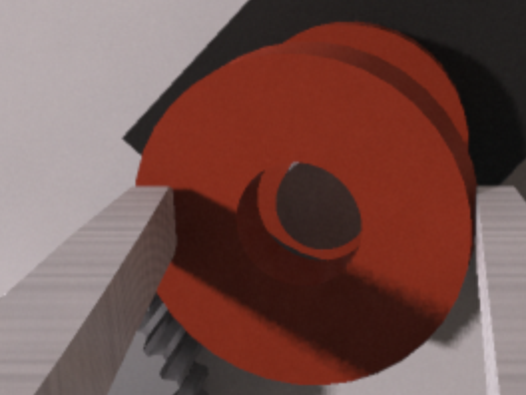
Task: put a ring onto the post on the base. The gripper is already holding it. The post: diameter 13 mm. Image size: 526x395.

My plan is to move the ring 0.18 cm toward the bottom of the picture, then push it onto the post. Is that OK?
No. Swing the ring's tail end 8.7° to the right and 5.2° toward the top of the picture, pivoting on its leading end. Then make that move, and push it straight on.
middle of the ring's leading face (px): [316, 202]
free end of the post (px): [323, 203]
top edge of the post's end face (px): [322, 156]
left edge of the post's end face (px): [275, 203]
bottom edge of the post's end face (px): [323, 249]
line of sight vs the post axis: 14.3°
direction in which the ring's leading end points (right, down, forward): [0.15, -0.20, 0.97]
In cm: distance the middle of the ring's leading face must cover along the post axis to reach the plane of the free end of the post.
Hard to tell when looking along the axis: about 0.00 to 1.30 cm. A side view would help.
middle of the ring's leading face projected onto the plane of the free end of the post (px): [321, 190]
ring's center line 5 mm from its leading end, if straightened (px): [312, 211]
